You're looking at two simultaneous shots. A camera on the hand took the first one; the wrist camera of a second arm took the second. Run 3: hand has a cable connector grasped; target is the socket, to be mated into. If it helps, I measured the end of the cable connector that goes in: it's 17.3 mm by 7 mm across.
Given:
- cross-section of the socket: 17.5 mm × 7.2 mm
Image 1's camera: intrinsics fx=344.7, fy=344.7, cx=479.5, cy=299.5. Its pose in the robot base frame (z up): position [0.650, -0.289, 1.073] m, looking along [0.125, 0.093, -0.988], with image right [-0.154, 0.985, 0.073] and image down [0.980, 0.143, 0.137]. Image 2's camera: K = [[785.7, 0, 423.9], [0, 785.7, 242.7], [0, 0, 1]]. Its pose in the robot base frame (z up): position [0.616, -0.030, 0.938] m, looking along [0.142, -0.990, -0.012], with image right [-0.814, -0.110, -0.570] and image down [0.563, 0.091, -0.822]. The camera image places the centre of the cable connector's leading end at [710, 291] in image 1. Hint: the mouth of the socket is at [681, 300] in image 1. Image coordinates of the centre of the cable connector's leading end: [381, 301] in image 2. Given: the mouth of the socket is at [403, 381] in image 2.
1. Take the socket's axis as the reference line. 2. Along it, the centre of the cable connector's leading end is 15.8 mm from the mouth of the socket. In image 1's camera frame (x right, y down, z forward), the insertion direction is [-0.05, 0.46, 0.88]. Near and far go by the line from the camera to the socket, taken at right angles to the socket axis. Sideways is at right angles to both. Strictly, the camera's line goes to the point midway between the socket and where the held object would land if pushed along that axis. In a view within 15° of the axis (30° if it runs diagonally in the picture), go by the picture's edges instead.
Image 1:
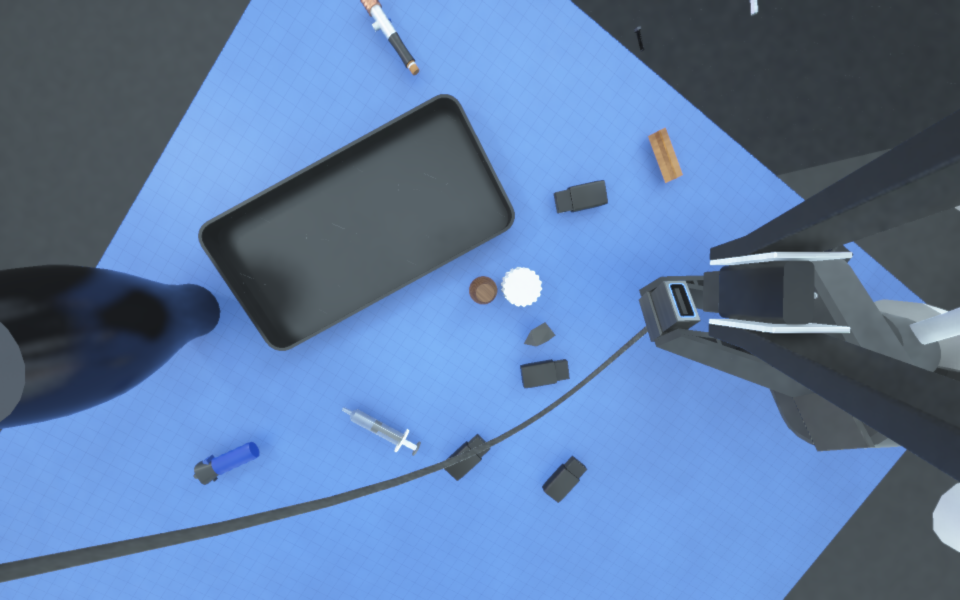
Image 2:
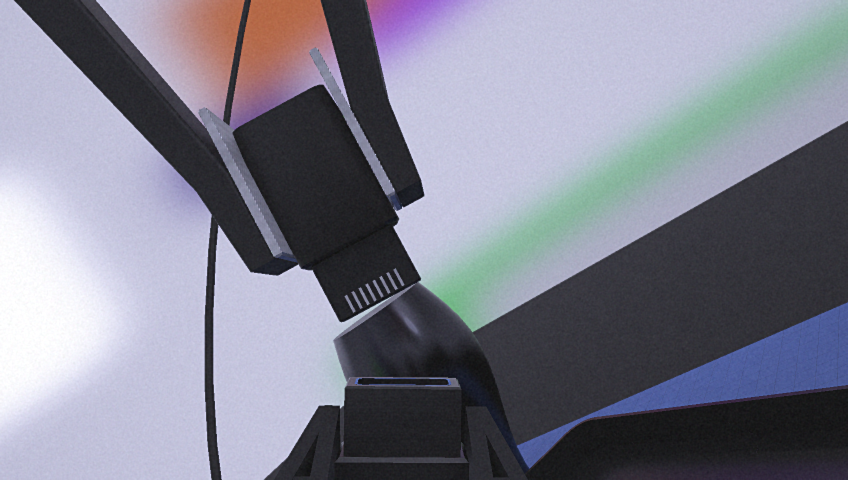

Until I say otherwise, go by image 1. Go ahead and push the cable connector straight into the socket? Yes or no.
No. Tilt the cable connector's back end 22 degrees up in the image and 21 degrees away from the camera, pivoting on its tip. Roll it 2 degrees counterclockwise, as seen from its back end. Shift the cable connector 0.5 cm up in the image. Then guide it straight in.
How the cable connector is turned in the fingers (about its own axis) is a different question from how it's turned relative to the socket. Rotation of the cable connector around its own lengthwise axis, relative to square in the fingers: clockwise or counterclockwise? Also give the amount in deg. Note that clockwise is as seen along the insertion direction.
0 degrees
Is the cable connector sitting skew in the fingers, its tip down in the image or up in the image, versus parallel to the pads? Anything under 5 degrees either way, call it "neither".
neither
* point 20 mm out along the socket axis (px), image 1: [708, 278]
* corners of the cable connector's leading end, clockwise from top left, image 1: [703, 271], [719, 271], [718, 311], [702, 311]
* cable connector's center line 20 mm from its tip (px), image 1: [745, 292]
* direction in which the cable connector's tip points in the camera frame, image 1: [0.01, -0.03, 1.00]
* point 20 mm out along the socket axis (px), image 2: [404, 278]
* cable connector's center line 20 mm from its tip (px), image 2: [332, 209]
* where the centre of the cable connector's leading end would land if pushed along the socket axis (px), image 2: [380, 383]
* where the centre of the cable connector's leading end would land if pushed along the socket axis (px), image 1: [689, 307]
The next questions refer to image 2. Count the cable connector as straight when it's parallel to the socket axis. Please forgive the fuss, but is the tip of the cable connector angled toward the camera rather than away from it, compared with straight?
Yes
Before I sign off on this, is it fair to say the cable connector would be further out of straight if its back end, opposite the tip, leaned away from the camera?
Yes
